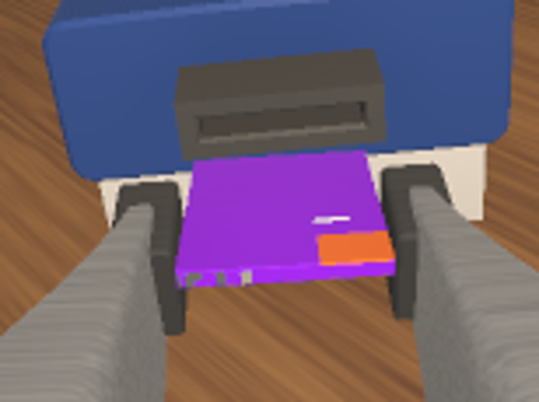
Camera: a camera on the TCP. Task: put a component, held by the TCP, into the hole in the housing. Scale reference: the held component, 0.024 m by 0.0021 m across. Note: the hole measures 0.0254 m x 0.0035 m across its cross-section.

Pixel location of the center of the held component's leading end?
(280, 162)
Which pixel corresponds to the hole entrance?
(281, 122)
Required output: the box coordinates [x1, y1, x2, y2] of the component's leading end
[194, 150, 364, 174]
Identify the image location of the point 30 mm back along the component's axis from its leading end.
(285, 265)
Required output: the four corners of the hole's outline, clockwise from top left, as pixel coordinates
(198, 120), (363, 105), (364, 124), (201, 140)
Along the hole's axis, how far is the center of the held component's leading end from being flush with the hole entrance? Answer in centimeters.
1.28 cm
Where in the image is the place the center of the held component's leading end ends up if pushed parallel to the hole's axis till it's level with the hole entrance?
(277, 117)
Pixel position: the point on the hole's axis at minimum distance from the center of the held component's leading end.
(285, 167)
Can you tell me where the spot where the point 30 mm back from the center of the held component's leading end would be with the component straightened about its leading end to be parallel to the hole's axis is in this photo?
(289, 302)
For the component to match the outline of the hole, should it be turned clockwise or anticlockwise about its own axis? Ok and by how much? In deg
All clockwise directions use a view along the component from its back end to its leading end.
Anticlockwise, 2.0 degrees
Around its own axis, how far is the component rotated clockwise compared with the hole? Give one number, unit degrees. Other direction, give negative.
+2.0
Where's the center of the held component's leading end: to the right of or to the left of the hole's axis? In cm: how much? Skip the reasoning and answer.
Left, 0.07 cm
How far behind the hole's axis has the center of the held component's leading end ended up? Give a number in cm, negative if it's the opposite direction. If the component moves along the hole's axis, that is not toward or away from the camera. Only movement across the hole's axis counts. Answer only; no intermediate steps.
-0.09
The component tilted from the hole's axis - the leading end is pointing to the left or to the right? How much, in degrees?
Right, 0.4 degrees
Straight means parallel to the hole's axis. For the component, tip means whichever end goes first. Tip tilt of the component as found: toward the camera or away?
As found, the tip is tilted 9.7° away from the camera.
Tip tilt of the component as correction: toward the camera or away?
As correction, the tip should be tilted 9.7° toward the camera.
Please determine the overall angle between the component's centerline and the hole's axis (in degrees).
9.7 degrees
